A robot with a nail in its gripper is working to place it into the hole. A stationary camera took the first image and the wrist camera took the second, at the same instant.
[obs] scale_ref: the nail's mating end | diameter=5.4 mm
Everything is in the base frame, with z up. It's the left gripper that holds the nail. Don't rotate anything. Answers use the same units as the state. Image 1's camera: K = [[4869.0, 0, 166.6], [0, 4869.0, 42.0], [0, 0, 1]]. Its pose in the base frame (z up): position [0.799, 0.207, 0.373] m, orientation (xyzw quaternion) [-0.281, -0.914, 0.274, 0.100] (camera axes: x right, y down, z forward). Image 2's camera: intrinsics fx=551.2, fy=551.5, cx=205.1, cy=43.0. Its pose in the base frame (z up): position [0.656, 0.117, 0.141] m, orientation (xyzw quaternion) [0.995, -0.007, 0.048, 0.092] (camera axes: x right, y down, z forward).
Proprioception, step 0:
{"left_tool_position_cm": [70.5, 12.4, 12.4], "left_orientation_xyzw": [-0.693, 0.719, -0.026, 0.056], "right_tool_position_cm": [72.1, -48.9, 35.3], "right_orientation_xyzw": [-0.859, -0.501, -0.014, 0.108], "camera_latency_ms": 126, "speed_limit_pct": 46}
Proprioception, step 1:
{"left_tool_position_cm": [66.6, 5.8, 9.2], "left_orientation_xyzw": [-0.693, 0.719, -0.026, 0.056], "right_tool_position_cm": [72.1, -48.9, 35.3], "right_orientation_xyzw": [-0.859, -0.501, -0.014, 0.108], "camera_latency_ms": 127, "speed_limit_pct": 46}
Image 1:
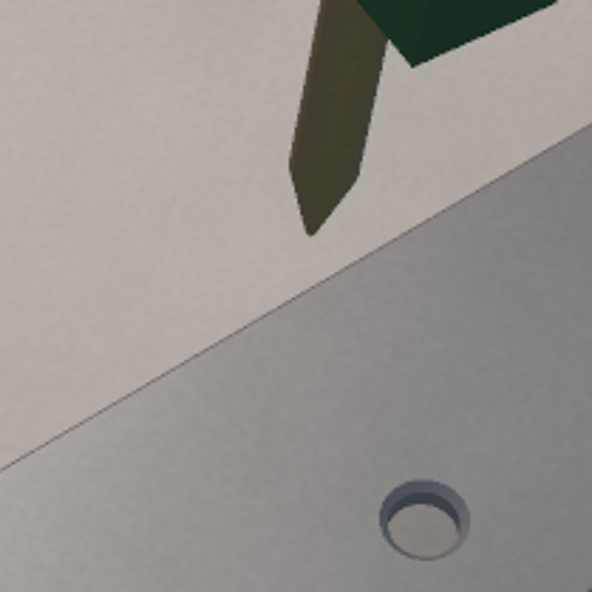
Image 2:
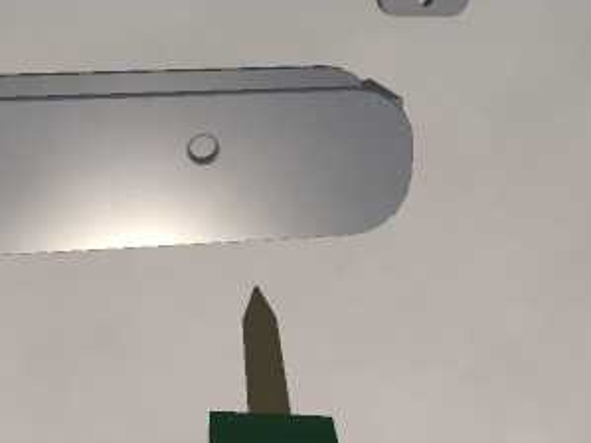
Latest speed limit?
46%
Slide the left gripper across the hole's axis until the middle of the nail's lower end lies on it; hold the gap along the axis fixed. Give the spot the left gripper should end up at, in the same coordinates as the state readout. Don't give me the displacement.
[66.0, 6.9, 9.2]
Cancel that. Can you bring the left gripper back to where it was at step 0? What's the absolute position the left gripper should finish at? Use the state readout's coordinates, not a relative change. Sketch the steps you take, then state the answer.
Now at [66.6, 5.8, 9.2]
Move by [3.9, 6.6, 3.2]
x: 66.6 + 3.9 = 70.5
y: 5.8 + 6.6 = 12.4
z: 9.2 + 3.2 = 12.4
Answer: [70.5, 12.4, 12.4]
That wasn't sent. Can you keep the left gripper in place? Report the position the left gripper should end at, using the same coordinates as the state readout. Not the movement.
[66.6, 5.8, 9.2]
